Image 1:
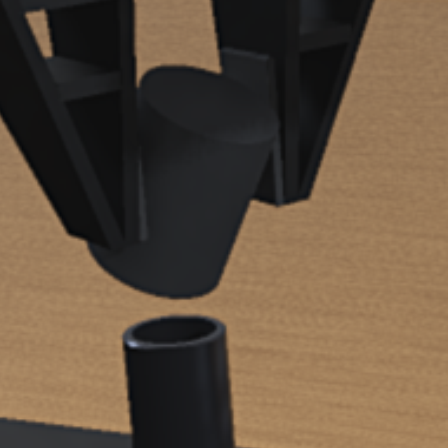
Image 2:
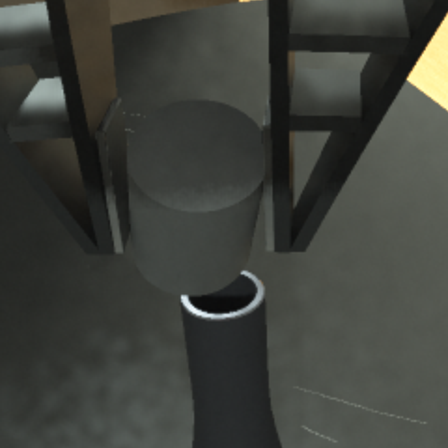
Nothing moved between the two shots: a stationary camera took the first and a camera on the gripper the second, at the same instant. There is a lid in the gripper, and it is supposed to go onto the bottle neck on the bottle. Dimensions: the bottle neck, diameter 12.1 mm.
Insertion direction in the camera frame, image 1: [0.05, 0.94, 0.33]
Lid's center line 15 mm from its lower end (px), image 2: [196, 181]
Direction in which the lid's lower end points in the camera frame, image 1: [-0.34, 0.79, 0.51]
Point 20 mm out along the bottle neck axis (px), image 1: [159, 161]
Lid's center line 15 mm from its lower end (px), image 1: [194, 147]
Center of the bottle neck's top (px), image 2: [222, 292]
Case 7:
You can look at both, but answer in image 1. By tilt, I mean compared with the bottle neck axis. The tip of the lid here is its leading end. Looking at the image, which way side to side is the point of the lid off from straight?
Left
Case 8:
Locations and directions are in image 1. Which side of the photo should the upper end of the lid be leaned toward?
The left.
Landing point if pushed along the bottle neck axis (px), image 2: [197, 301]
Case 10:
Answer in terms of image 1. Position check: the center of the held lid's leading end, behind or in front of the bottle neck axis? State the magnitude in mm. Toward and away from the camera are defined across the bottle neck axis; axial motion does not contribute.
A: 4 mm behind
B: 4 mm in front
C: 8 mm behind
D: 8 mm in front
B
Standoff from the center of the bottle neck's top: 10 mm
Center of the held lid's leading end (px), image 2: [191, 244]
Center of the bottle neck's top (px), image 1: [174, 330]
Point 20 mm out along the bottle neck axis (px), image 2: [213, 169]
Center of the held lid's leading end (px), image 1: [153, 259]
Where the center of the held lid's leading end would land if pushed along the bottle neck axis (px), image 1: [160, 341]
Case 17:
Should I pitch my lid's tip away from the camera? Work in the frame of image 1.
No.
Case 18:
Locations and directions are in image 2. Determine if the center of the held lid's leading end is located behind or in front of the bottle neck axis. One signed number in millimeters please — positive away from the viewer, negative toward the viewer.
-1
